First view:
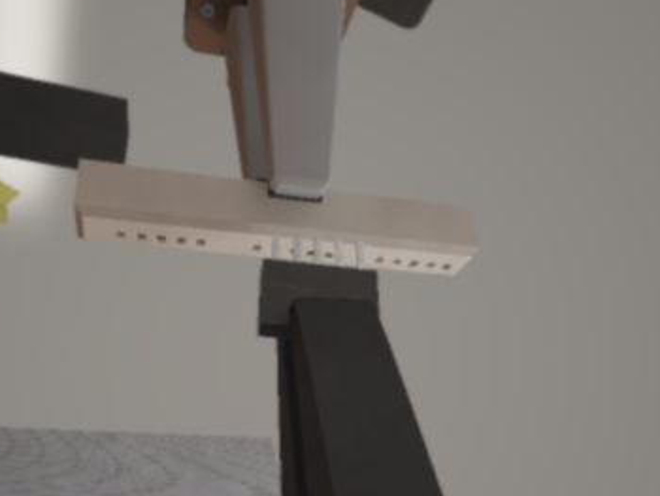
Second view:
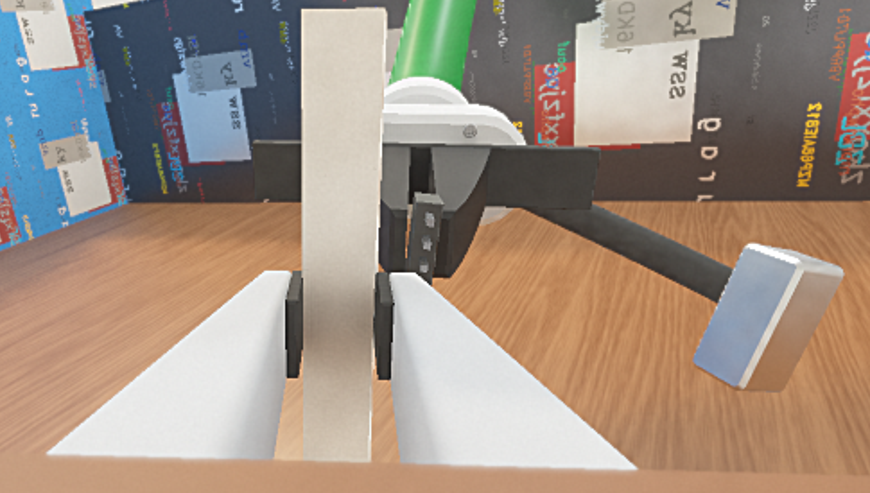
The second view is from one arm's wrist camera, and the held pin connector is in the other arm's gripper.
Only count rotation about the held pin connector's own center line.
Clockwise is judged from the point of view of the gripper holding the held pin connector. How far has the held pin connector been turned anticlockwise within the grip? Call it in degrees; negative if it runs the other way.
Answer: 4.4

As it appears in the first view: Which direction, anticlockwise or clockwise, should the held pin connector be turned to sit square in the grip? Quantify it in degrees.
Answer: clockwise, 4.4 degrees

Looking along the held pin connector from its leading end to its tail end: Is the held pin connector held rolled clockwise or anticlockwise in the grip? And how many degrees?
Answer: clockwise, 4.4 degrees
